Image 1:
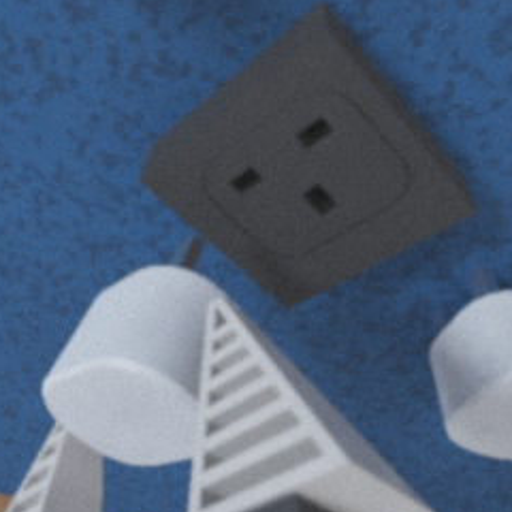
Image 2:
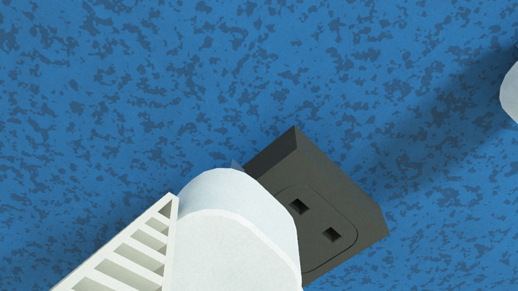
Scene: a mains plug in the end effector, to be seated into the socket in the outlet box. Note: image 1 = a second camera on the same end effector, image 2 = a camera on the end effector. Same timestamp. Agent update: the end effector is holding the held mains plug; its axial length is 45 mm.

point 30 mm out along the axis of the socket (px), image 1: [305, 261]
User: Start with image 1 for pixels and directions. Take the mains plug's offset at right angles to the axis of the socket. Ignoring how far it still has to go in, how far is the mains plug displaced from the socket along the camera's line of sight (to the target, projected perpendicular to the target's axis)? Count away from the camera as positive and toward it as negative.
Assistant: +26 mm
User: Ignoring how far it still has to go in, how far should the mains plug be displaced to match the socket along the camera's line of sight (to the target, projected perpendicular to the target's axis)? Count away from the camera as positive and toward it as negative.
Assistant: -26 mm
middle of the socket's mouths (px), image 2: [298, 232]
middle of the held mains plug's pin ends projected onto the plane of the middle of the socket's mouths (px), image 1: [196, 248]
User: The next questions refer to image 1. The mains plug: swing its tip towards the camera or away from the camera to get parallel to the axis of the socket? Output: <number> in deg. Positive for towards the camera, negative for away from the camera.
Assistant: -1.2
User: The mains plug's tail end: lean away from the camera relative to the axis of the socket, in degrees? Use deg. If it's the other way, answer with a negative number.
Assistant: 1.2
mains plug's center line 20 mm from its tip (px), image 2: [233, 230]
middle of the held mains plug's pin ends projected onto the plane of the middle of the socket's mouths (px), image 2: [239, 180]
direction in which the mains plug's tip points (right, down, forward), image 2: [0.02, -0.35, 0.93]
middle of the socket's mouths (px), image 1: [303, 182]
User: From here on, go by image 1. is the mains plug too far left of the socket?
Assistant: yes
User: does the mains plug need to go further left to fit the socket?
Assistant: no
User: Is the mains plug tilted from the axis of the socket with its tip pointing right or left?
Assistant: right
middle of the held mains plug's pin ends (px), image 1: [190, 281]
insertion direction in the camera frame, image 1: [0.14, -0.64, 0.76]
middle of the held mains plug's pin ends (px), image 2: [237, 202]
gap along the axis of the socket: 14 mm
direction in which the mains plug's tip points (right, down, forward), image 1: [0.32, -0.63, 0.71]
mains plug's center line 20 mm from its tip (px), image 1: [164, 335]
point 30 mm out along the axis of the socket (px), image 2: [304, 287]
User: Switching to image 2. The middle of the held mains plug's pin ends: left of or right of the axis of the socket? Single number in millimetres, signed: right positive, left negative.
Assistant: -25
